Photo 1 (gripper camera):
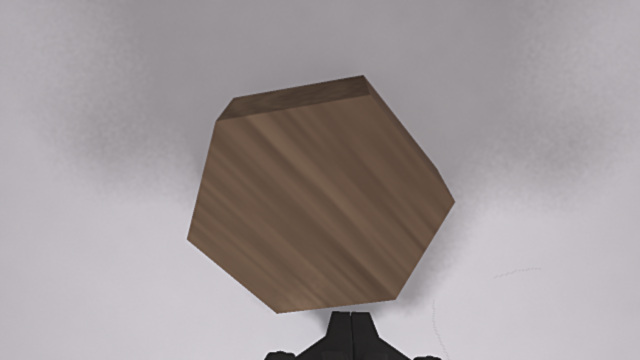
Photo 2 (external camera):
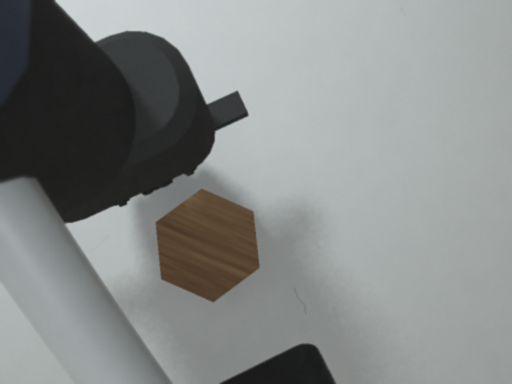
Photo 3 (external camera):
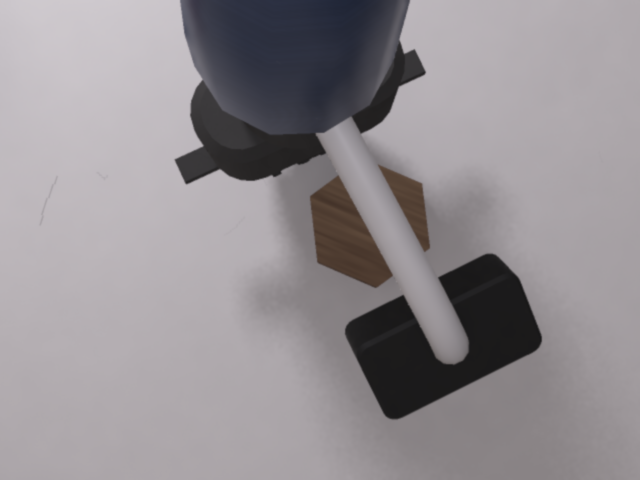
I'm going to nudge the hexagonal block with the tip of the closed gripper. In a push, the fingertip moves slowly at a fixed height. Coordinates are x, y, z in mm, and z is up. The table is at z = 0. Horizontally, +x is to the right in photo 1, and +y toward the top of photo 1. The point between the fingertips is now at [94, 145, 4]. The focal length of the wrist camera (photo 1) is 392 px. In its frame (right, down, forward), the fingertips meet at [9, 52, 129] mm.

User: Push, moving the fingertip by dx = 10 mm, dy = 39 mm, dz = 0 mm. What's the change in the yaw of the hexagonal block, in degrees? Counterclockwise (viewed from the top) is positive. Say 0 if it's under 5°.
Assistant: 8
